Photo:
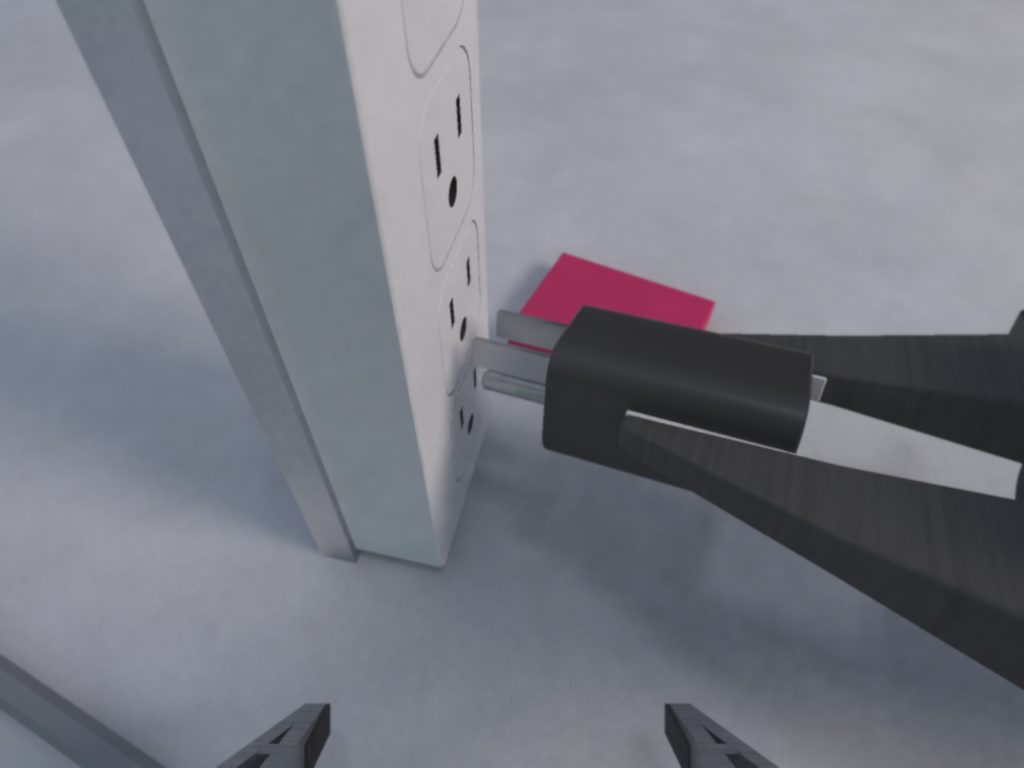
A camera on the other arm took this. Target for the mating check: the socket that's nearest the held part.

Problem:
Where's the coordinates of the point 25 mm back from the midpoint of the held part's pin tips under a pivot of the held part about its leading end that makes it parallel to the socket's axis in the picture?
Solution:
[598, 375]

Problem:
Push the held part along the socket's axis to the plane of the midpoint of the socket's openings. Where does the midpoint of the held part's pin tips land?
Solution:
[460, 352]

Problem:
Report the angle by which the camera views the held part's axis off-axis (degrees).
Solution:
70.0

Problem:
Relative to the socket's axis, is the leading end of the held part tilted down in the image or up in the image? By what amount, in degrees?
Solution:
3.9° up

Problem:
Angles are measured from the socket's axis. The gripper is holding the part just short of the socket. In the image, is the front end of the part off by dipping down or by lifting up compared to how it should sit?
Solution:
up

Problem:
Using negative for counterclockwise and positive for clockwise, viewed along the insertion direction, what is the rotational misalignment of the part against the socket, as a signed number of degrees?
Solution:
+15.4°

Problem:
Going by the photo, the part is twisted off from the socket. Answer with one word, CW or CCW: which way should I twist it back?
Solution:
CCW

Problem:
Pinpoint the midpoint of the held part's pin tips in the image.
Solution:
[485, 356]

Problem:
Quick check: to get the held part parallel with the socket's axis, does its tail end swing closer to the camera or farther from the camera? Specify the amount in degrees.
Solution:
9.7° farther

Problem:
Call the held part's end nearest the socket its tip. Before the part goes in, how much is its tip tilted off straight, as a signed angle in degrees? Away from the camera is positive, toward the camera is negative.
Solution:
+9.7°

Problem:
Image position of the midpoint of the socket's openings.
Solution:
[461, 309]

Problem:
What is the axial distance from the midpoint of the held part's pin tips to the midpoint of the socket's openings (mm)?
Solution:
5.7

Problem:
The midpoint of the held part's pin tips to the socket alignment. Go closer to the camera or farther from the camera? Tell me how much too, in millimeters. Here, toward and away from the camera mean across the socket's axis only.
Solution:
5.0 mm closer

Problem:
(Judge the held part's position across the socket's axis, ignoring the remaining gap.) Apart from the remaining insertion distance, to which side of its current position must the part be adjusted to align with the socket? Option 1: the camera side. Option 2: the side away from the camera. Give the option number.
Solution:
1

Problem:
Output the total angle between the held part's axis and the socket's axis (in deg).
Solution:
10.5
